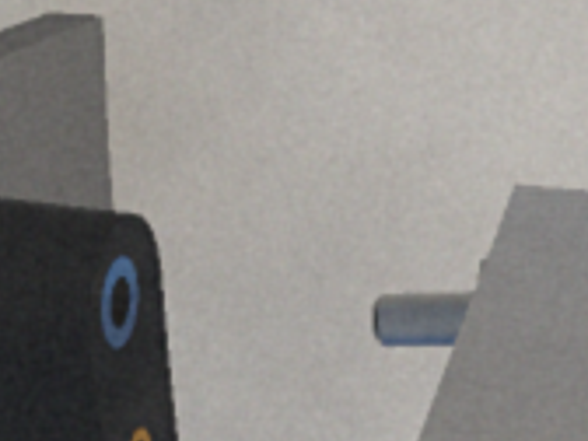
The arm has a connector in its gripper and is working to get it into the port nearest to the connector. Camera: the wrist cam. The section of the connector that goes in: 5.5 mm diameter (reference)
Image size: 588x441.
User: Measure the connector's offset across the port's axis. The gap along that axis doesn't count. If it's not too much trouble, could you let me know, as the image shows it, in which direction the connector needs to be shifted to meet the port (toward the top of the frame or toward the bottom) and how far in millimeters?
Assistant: Toward the bottom of the frame, 1 mm

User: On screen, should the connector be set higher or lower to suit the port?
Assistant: lower

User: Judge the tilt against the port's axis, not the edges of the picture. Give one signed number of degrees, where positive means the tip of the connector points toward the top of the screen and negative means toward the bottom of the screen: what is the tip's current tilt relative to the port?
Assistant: -5

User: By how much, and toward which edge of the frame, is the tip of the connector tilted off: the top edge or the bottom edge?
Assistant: 5° toward the bottom edge

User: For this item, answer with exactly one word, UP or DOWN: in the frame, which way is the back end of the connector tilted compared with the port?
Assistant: UP
